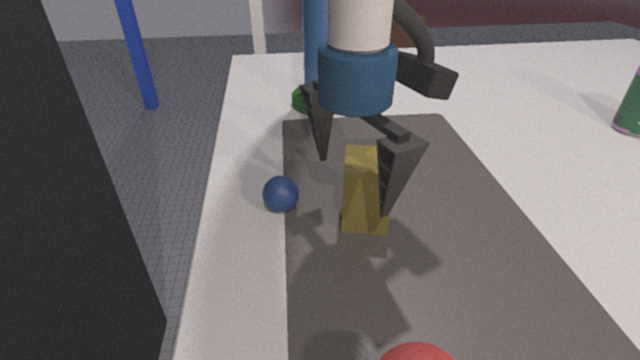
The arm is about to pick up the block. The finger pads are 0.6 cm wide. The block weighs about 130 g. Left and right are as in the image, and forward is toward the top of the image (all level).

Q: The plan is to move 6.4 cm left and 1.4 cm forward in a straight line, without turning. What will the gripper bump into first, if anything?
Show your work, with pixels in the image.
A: Path of the gripper's tip: (350, 184) to (280, 176)
Height above the table: 4.9 cm to 4.9 cm
Nothing is in the way.
Answer: Nothing
